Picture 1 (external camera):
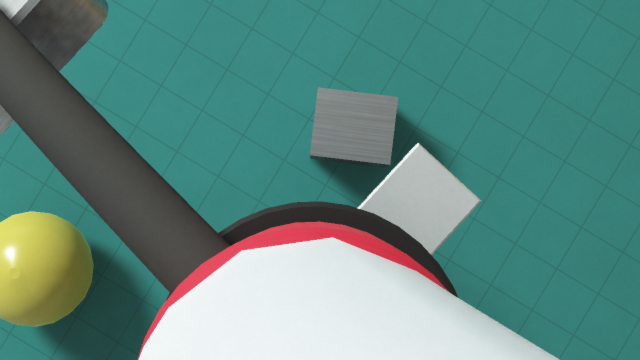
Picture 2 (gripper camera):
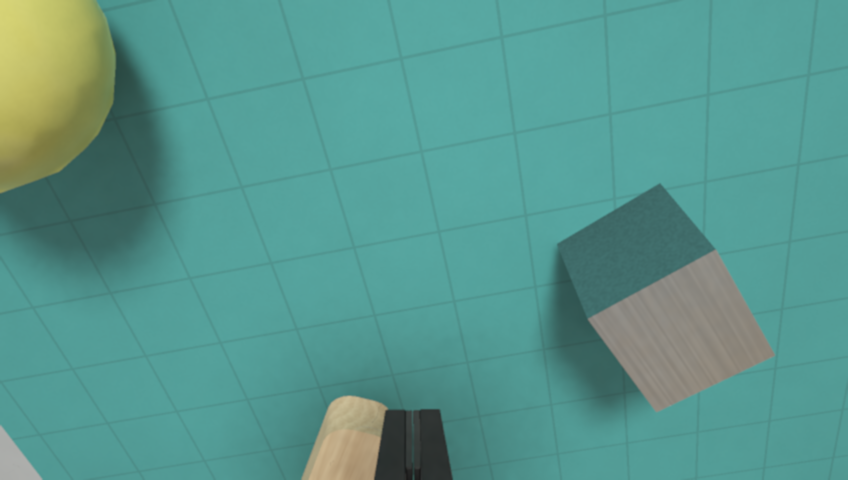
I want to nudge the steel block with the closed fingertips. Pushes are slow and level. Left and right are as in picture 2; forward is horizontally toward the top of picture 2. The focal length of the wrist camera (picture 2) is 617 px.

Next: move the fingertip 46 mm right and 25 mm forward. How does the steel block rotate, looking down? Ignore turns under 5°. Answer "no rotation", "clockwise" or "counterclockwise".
no rotation
